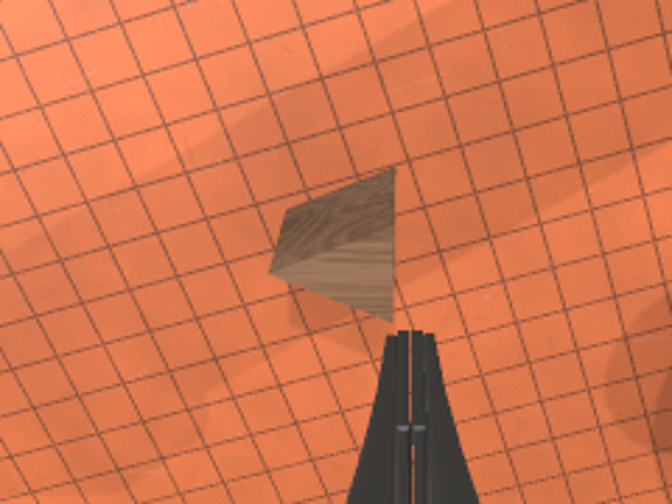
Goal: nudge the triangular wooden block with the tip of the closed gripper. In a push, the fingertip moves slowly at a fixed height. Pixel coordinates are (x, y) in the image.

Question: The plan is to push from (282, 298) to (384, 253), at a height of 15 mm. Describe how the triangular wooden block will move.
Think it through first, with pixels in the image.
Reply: In the image, it goes mostly right.
The center of mass is at (355, 240). Projected to the push's height, it's at (356, 232).
The push's line passes below the center of mass.
Pushing right, below the center of mass, turns it counterclockwise.
Answer: It slides, and turns counterclockwise by about 25° (seen from above).
